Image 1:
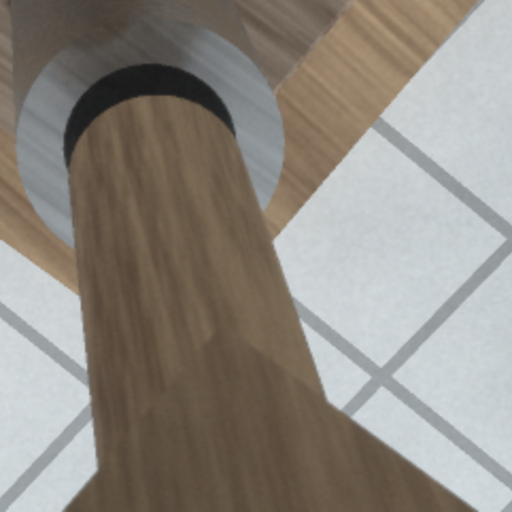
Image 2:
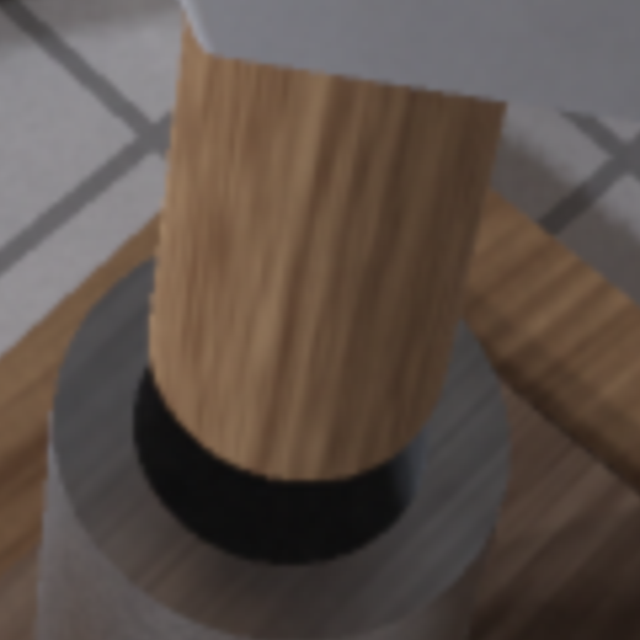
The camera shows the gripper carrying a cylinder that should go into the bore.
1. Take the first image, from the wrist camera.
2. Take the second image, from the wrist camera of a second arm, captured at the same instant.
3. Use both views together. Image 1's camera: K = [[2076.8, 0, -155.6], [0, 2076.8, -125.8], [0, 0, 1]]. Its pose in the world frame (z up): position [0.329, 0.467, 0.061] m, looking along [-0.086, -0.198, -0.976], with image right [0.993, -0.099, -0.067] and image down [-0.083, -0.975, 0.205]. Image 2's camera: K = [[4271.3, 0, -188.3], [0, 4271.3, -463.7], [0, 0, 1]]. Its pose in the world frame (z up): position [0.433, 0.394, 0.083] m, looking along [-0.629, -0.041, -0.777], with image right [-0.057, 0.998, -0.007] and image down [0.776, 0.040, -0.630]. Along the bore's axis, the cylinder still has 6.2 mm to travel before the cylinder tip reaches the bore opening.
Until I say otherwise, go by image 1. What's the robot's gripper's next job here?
It's lined up and straight, so guide it straight in.
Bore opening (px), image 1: [149, 146]
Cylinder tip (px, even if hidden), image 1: [154, 170]
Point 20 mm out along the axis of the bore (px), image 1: [170, 238]
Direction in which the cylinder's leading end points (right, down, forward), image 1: [0.07, -0.20, 0.98]
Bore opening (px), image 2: [280, 428]
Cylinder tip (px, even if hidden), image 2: [294, 365]
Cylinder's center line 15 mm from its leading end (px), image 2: [322, 199]
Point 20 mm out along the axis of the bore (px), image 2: [316, 214]
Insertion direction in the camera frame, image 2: [0.01, 0.63, 0.78]
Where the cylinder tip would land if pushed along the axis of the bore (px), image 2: [283, 427]
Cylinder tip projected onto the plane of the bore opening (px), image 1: [148, 144]
